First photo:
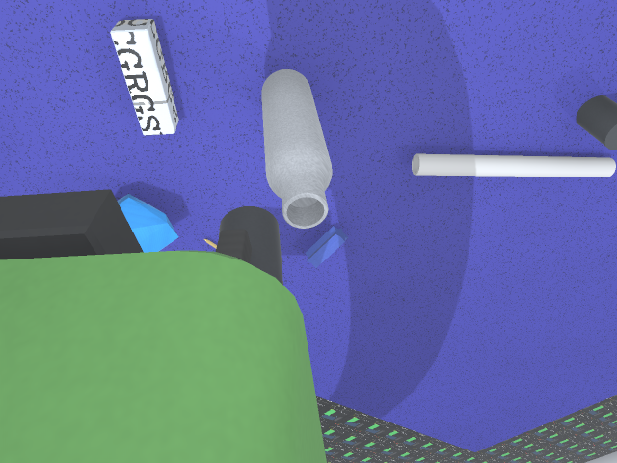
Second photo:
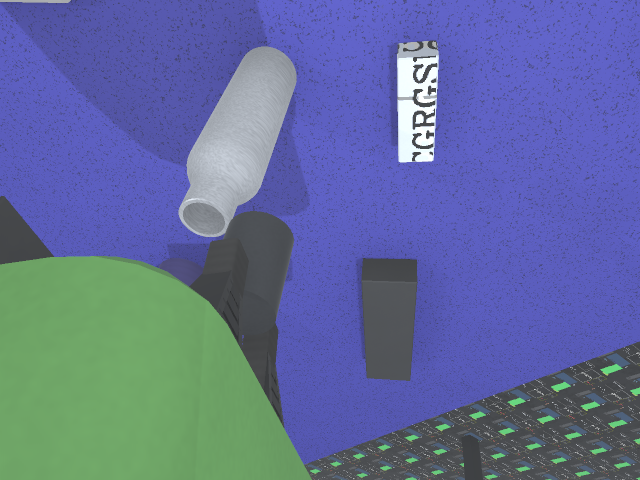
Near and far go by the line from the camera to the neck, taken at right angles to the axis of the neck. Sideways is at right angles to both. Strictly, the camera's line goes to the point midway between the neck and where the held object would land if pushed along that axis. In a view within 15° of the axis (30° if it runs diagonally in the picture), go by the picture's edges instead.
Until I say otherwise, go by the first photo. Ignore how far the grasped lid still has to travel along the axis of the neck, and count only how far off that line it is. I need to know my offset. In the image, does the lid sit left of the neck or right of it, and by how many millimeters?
Left of it, 19 mm
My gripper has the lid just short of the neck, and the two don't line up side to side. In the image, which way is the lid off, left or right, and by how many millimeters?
Left, 19 mm
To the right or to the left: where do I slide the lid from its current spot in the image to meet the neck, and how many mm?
To the right, 19 mm
